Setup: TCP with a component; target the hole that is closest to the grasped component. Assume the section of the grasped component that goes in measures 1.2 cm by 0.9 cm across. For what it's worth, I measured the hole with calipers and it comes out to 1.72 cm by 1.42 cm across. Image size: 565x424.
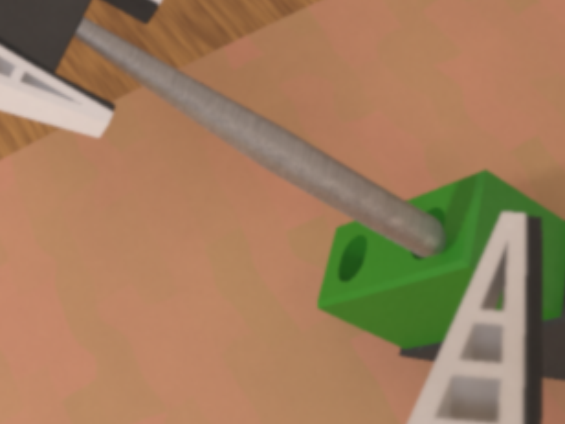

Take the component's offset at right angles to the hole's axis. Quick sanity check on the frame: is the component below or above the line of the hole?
Below
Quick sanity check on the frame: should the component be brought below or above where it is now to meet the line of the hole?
Above
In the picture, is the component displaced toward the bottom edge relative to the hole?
Yes
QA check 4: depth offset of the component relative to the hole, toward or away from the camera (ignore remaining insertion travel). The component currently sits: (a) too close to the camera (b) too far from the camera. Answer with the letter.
a
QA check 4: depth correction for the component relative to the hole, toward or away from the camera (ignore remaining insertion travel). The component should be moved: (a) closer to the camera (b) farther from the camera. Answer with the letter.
b
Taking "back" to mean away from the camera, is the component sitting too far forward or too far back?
too far forward
